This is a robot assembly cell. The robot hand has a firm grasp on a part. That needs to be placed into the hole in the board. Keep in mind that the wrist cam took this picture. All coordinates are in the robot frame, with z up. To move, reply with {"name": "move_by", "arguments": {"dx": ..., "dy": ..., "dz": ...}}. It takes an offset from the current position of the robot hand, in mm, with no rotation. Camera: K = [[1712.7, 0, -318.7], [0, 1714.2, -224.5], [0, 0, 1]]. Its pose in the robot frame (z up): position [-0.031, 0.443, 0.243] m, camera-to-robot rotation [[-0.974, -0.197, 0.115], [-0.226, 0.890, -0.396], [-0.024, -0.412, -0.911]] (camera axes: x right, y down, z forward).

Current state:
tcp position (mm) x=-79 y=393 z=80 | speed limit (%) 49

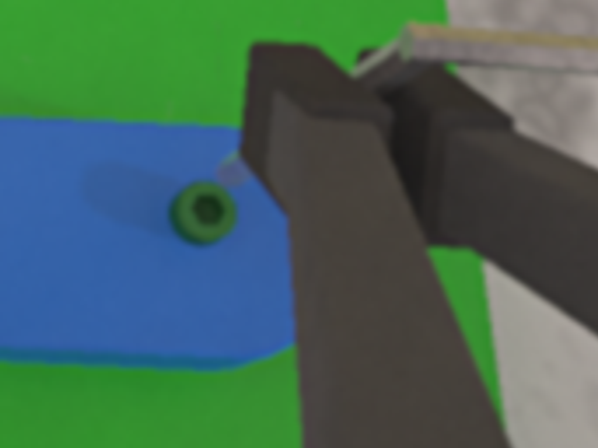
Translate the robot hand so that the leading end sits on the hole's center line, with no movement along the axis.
{"name": "move_by", "arguments": {"dx": 0, "dy": 2, "dz": 0}}
